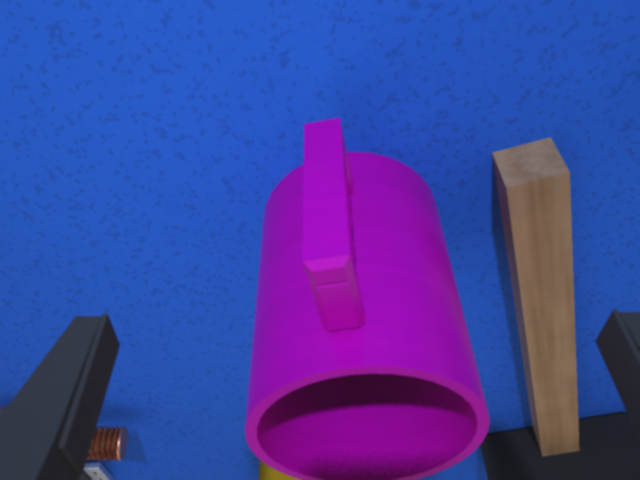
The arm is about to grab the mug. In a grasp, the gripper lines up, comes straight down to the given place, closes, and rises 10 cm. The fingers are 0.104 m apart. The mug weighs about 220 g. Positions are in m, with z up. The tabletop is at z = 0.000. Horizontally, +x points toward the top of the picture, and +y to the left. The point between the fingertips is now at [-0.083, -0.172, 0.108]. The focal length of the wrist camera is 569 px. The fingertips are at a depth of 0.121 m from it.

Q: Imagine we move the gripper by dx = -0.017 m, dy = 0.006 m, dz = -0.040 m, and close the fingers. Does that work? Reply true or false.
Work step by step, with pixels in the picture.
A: Open fingertips: [141, 252] and [507, 250]
Their height above the table: 0.068 m
Way in: clear.
The fingers overlap it by 0.018 m from their tips.
Width at the pads: 0.014 m
Once gripped, the pads press on it head-on.
Weight: about 220 g
Center of mass: [353, 287], 0.047 m horizontally from the middle of where it's gripped
The pads can hold that.
Answer: true

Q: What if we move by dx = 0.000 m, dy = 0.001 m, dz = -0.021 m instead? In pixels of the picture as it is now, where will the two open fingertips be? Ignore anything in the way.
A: [131, 258] and [565, 255]

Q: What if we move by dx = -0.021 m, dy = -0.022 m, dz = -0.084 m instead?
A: [253, 171] and [554, 170]

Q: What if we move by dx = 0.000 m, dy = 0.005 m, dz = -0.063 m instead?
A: [149, 156] and [504, 154]

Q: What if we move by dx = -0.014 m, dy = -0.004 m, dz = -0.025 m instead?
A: [167, 283] and [565, 280]
